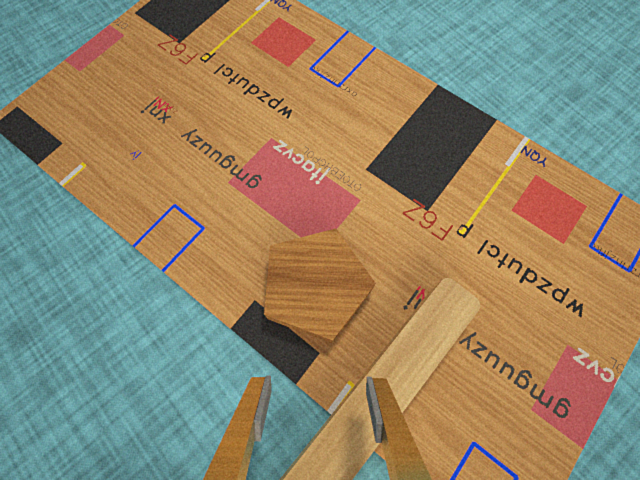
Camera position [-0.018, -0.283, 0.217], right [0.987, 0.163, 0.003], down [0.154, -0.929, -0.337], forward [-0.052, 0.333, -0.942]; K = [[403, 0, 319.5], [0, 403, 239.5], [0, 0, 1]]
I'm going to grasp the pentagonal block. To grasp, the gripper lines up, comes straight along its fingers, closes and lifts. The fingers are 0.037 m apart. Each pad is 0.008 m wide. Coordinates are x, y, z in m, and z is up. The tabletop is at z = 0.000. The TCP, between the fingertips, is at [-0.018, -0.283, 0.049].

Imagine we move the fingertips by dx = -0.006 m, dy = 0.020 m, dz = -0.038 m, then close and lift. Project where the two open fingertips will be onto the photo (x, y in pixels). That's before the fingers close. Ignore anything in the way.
[275, 339] and [350, 340]

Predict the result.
A finger catches its edge, and pushes it aside.

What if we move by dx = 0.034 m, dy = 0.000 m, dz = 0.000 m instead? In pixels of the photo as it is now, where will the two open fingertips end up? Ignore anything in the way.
[357, 399] and [453, 400]

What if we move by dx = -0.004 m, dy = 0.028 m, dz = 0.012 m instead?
[273, 305] and [369, 306]
